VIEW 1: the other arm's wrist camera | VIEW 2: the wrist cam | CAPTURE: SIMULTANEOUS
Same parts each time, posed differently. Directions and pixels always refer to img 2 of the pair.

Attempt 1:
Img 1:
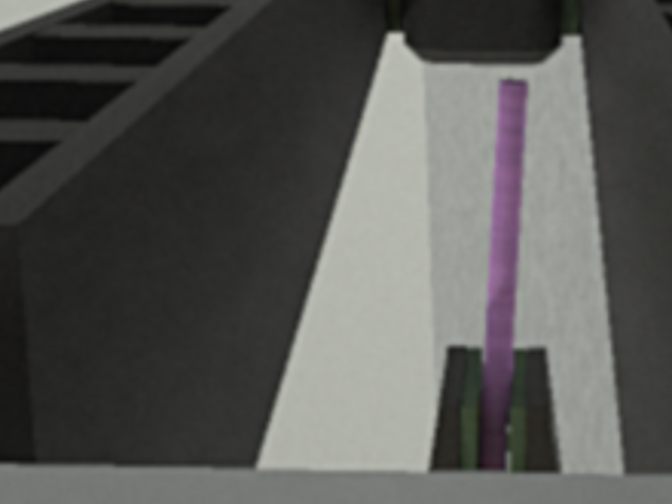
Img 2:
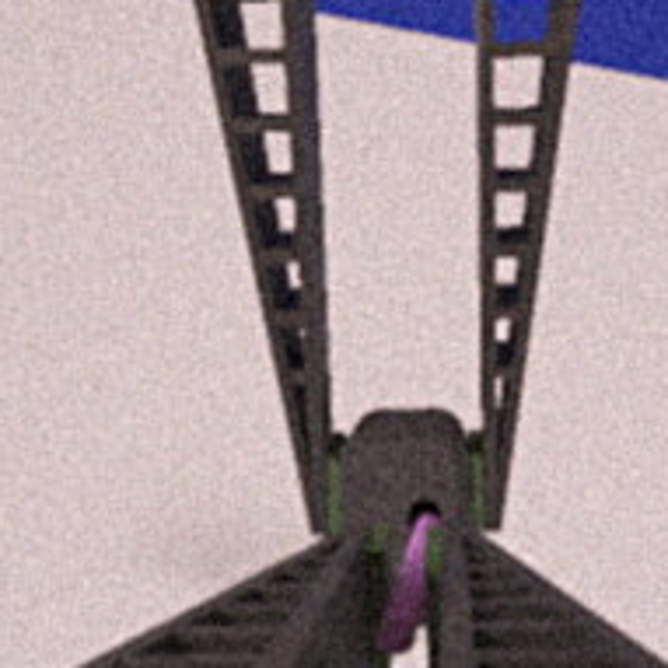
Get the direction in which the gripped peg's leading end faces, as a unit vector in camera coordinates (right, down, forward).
[0.05, -0.15, 0.99]

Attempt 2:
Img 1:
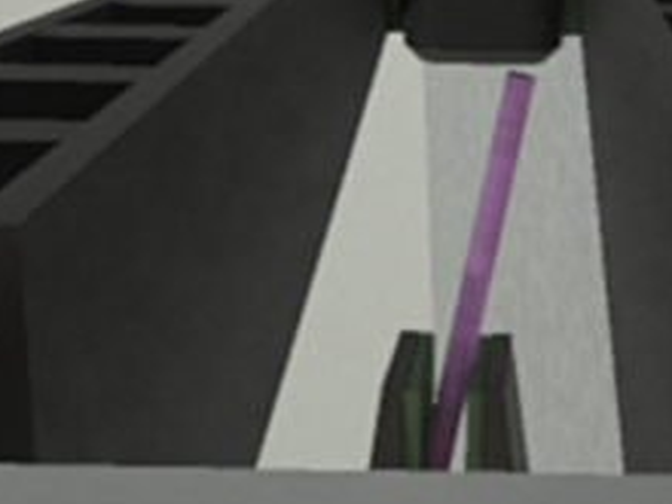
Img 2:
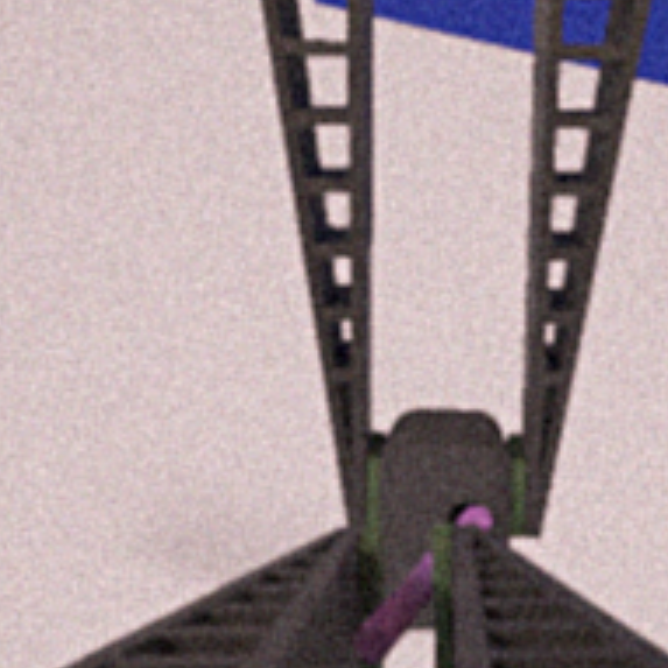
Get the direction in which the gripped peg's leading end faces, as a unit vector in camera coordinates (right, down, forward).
[0.20, -0.18, 0.96]

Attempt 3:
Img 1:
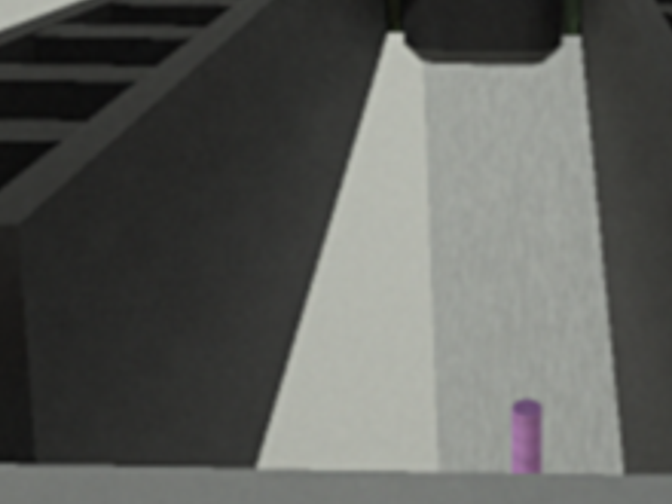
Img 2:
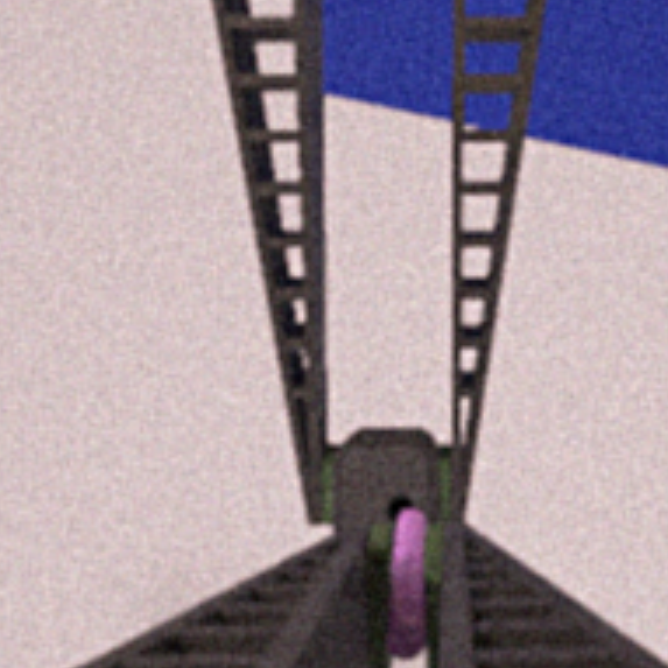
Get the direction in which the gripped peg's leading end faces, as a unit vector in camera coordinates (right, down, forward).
[-0.01, -0.17, 0.98]

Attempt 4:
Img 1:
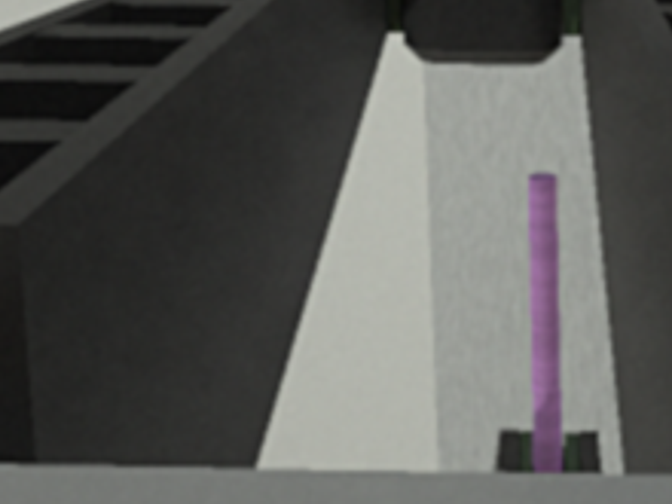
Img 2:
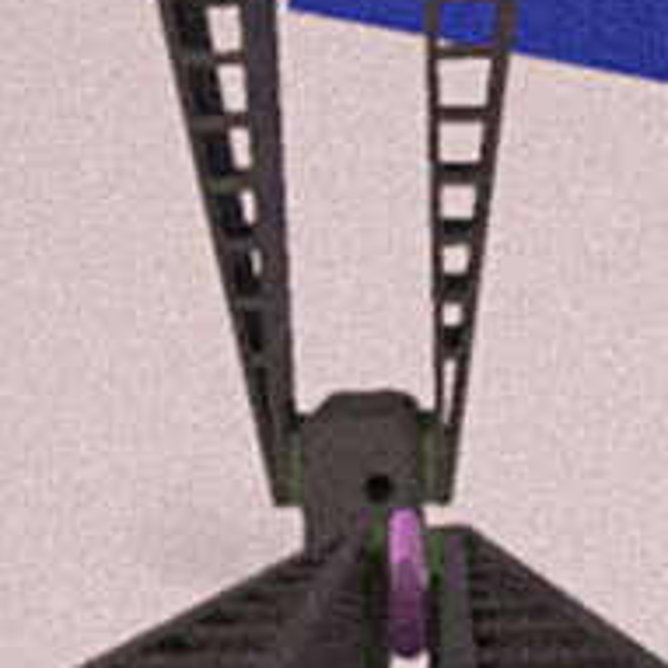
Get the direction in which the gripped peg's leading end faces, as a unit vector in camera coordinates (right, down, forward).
[-0.03, -0.17, 0.98]

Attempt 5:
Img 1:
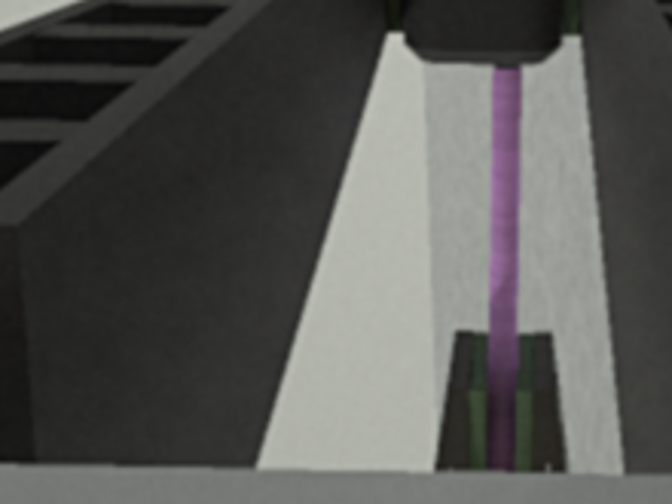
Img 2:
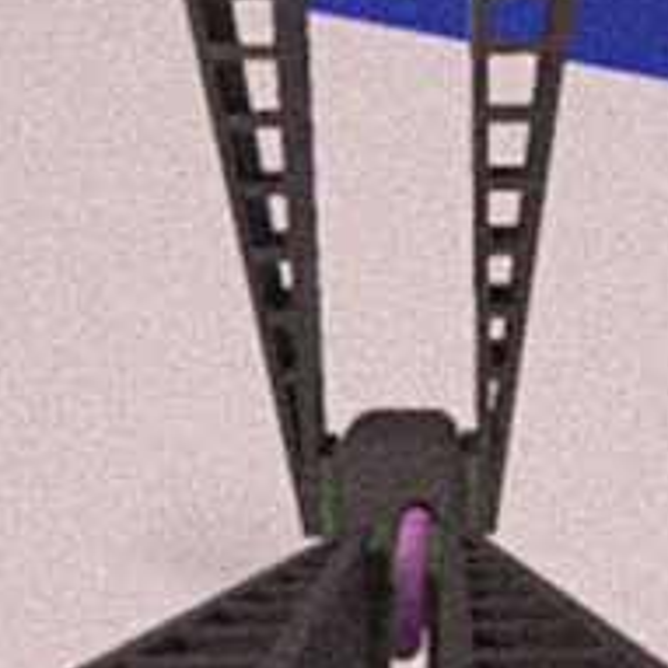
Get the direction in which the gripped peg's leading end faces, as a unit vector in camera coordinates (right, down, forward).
[0.01, -0.18, 0.98]
